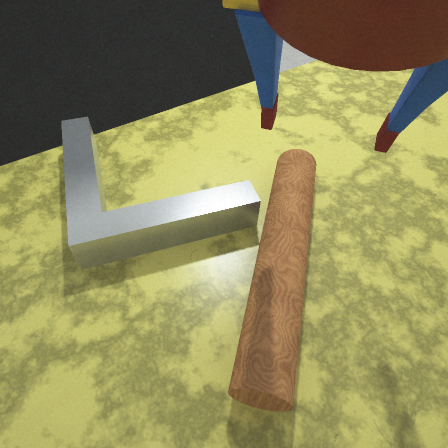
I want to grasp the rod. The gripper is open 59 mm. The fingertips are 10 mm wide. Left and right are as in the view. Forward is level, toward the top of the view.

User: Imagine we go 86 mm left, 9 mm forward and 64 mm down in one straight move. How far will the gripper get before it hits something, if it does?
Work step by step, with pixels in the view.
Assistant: Path of the gripper's tip: (323, 131) to (185, 195)
Height above the table: 110 mm to 46 mm
Nothing is in the way.
Answer: All the way
